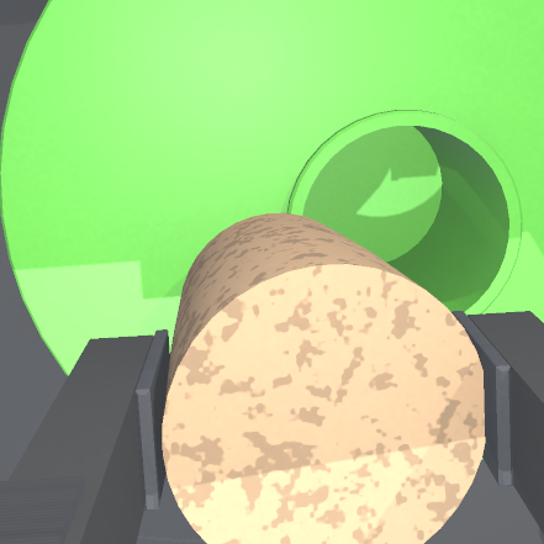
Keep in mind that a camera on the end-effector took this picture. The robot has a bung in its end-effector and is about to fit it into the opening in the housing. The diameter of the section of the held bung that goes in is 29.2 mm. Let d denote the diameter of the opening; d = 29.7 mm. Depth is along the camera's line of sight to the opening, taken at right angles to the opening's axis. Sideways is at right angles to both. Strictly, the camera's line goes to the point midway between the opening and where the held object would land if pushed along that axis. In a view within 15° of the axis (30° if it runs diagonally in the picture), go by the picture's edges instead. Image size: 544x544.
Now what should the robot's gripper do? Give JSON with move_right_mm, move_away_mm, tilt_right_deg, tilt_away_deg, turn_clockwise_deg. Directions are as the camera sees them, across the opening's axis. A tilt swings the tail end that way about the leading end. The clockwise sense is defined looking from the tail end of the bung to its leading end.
{"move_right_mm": 21.0, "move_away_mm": -0.3, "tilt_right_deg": -5, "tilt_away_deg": -3, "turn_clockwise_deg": 0}

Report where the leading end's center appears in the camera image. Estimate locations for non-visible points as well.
(275, 306)

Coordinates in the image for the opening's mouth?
(405, 230)

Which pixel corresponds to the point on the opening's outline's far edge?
(451, 319)

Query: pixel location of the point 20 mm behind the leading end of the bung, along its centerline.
(303, 367)

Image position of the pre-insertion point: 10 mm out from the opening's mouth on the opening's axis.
(424, 248)

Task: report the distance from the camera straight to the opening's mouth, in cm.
10.5 cm

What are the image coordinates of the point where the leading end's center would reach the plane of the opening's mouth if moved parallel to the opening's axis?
(275, 301)
